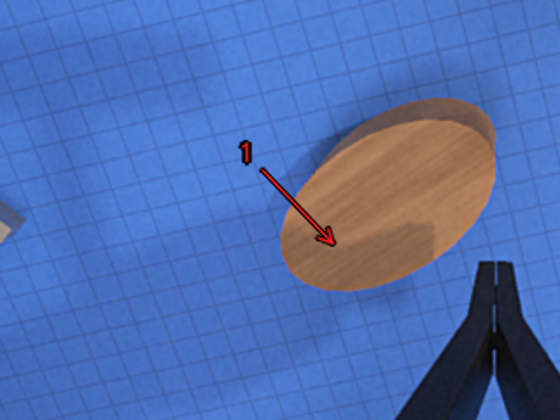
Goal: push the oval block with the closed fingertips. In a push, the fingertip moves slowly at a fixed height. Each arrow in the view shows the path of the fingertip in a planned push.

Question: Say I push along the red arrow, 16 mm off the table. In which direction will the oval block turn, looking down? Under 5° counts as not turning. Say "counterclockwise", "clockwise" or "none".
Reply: counterclockwise
